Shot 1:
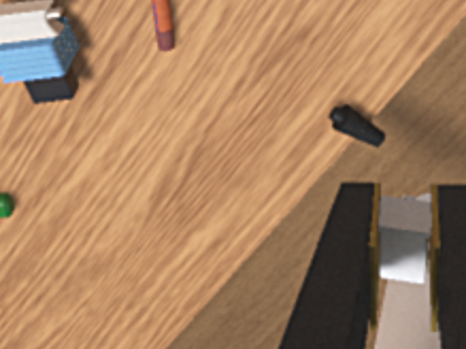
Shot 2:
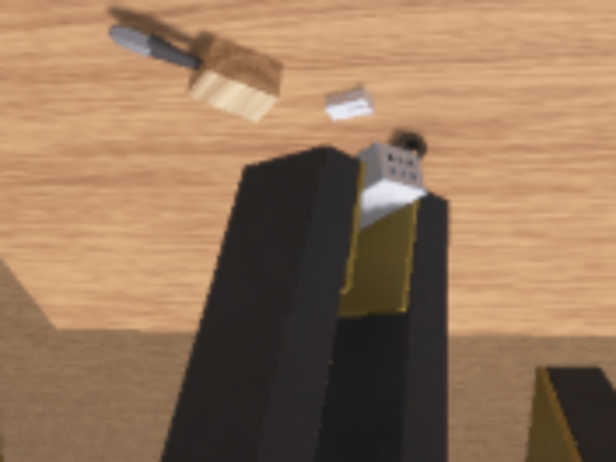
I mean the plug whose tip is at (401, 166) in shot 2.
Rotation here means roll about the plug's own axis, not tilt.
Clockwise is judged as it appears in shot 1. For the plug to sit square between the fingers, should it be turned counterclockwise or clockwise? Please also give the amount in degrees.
counterclockwise, 8°

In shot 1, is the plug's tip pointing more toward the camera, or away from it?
away

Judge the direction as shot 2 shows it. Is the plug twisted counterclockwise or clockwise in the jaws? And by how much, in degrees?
counterclockwise, 8°
